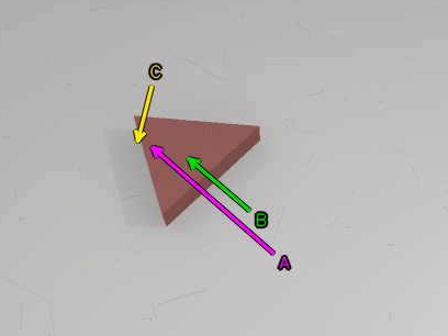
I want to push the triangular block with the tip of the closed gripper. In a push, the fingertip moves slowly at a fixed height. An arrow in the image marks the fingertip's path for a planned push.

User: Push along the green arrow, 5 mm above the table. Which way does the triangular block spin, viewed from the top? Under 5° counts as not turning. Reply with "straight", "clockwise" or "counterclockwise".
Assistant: straight
